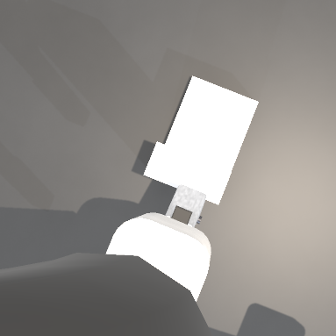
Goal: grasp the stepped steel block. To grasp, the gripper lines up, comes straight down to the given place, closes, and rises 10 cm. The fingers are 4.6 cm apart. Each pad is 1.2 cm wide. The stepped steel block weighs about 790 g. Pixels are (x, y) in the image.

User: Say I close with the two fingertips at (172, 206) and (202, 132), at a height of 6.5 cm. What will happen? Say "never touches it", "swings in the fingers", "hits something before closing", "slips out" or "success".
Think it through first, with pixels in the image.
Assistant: Way in: clear.
The fingers overlap it by 0.5 cm from their tips.
Width at the pads: 2.0 cm
Once gripped, the pads press on it head-on.
Weight: about 790 g
Center of mass: (197, 156), 1.2 cm horizontally from the middle of where it's gripped
The pads can hold that.
Answer: success
